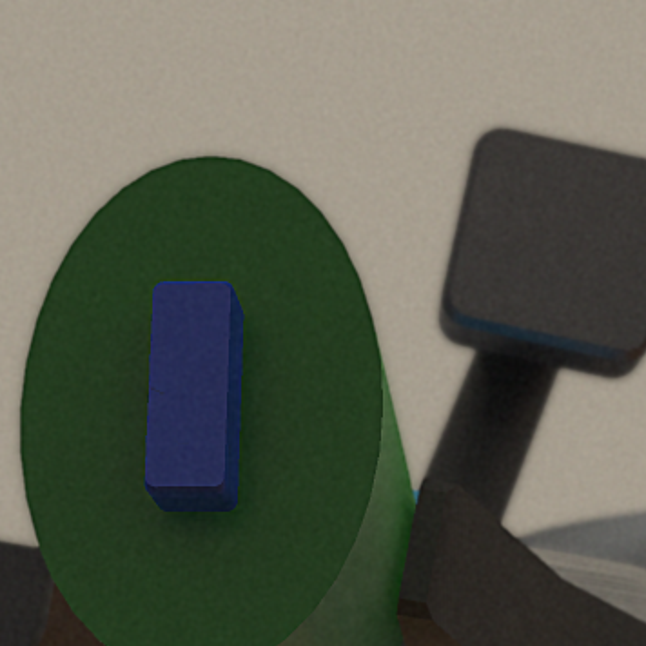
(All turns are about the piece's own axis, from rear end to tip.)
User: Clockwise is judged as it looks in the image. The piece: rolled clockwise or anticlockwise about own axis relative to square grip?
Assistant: anticlockwise
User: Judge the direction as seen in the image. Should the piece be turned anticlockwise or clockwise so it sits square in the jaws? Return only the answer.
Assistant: clockwise
